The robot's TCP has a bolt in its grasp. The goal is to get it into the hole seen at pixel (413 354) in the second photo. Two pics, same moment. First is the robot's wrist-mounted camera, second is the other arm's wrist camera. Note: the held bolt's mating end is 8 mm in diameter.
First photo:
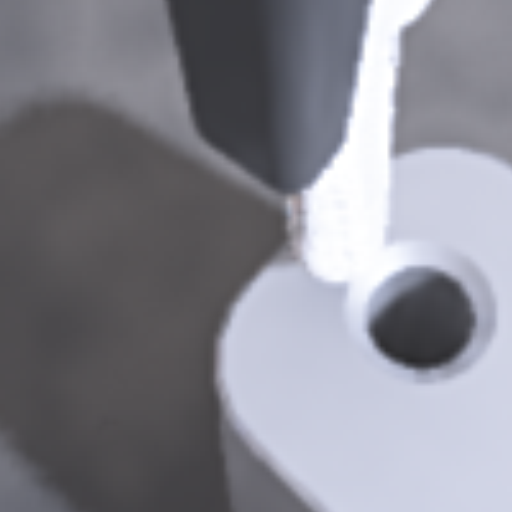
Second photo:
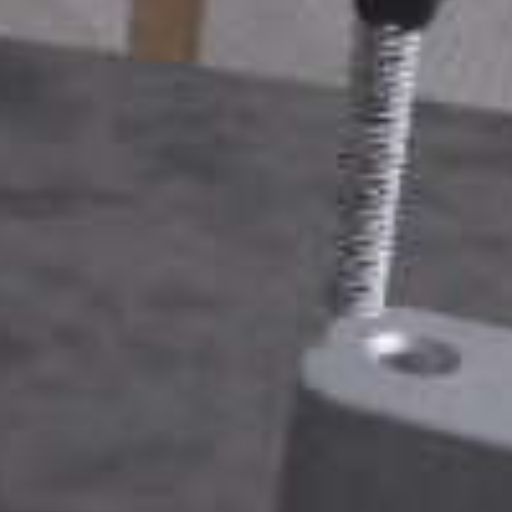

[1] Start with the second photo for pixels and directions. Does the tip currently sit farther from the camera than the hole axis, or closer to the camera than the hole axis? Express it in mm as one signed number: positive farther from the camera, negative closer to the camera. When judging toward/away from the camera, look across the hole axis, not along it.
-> 0
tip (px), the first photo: (335, 237)
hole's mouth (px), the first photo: (421, 310)
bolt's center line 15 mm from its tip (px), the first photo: (336, 161)
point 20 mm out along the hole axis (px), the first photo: (437, 219)
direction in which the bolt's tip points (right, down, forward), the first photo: [0.07, 0.44, 0.89]
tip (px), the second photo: (351, 306)
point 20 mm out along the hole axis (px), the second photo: (438, 203)
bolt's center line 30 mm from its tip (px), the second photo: (381, 73)
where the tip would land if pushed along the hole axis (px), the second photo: (346, 343)
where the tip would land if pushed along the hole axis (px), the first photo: (334, 259)
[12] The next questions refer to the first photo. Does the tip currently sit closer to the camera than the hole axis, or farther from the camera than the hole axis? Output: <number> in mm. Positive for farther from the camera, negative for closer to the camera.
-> 4
